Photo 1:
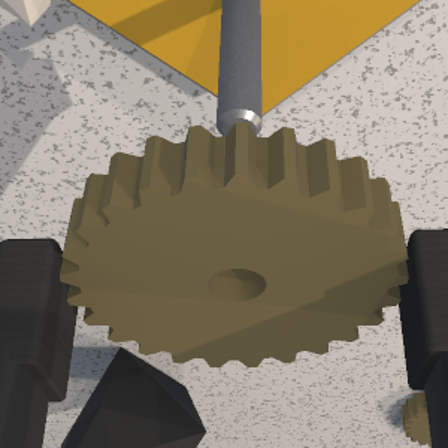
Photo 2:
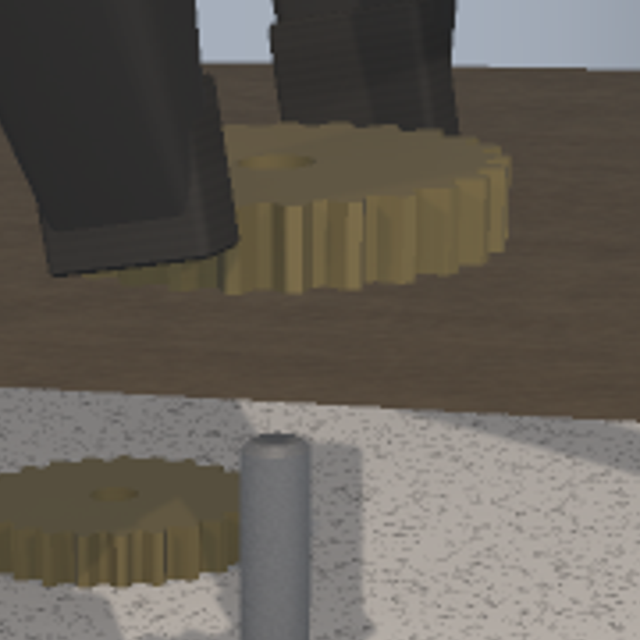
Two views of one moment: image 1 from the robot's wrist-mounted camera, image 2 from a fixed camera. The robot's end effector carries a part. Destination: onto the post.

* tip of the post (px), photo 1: (239, 129)
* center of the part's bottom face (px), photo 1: (237, 234)
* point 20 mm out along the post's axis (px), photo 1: (237, 223)
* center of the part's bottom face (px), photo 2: (275, 244)
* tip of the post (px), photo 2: (275, 439)
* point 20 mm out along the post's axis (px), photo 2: (276, 262)
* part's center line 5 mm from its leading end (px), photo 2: (276, 198)
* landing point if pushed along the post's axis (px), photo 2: (275, 439)
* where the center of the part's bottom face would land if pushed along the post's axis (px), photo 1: (239, 129)
